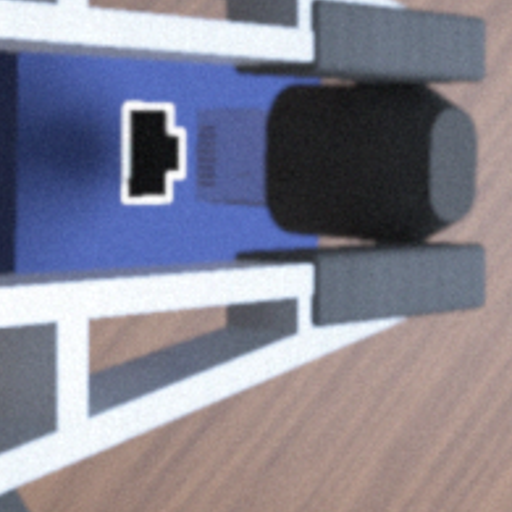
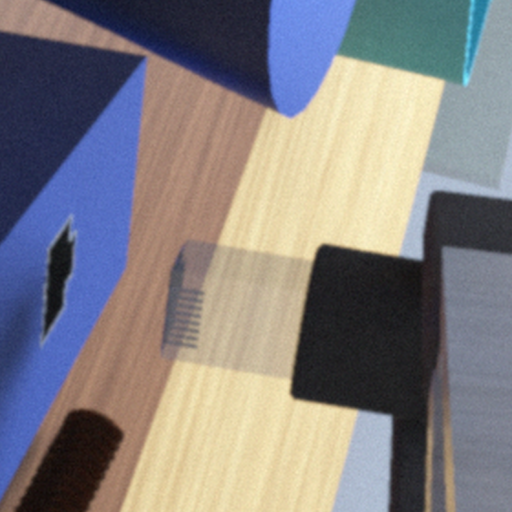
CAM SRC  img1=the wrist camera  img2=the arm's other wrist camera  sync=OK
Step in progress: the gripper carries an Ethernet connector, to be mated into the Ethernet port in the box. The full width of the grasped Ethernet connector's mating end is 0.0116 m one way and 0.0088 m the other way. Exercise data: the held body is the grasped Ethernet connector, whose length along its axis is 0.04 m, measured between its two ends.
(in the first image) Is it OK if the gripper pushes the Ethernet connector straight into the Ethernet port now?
Yes. It's lined up and straight, so slide it straight in.
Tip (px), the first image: (214, 155)
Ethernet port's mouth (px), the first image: (147, 153)
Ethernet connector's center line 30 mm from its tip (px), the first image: (389, 162)
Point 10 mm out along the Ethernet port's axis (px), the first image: (198, 154)
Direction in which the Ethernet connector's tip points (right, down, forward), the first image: [-0.74, -0.03, 0.67]
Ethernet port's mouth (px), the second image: (56, 279)
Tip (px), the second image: (172, 297)
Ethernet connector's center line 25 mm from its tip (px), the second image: (389, 334)
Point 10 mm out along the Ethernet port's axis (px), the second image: (145, 293)
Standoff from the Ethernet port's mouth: 13.1 mm
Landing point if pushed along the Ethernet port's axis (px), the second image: (56, 279)
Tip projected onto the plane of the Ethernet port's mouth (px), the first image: (148, 153)
